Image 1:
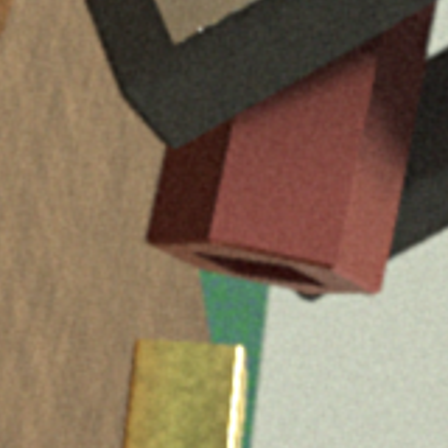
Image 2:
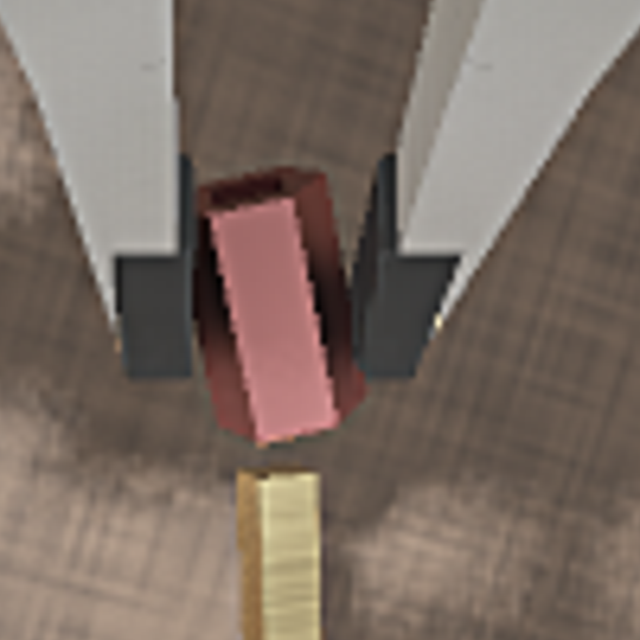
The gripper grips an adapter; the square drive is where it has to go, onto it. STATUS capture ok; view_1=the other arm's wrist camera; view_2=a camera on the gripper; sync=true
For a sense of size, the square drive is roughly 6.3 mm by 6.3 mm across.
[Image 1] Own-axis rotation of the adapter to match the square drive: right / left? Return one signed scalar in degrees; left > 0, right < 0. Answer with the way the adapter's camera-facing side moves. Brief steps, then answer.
Across its leading end, its midline runs from (171, 257) to (358, 283)
Matched to the square drive, that would run from (159, 249) to (365, 290)
So it's rolled about 22° left
Final answer: -22
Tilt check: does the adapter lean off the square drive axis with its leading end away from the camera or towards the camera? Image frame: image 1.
Away
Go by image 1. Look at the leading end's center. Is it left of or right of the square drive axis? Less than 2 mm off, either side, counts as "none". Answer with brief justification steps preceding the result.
Leading end at (261, 270), square drive at (191, 360)
Gap along the axis ≈ 6.2 mm
Pushed straight on, it lands at (253, 367)
Its miss has a component of 62.1 px right
Scale that way ≈ 16.99 px/mm
Offset = 62.1 / 16.99 = 3.7 mm
Final answer: Right
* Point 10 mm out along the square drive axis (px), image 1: (207, 207)
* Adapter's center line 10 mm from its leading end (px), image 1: (294, 112)
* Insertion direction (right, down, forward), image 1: [-0.10, 0.90, -0.42]
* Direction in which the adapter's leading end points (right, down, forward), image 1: [-0.21, 0.96, -0.17]
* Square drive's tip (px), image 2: (276, 471)
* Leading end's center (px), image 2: (293, 412)
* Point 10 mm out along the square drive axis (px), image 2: (272, 370)
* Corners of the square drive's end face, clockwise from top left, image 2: (233, 469), (291, 462), (319, 472), (259, 479)
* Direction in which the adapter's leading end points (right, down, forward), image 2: [0.22, 0.89, 0.40]
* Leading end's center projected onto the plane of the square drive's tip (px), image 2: (295, 476)
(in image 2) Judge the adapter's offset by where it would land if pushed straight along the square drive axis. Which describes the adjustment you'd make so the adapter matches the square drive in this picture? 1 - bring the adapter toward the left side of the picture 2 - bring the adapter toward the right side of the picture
1
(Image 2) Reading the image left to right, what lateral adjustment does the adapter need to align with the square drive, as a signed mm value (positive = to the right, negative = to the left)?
-1.9 mm
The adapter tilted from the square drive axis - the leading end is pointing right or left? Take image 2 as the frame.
Right
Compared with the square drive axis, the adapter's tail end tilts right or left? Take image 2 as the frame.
Left
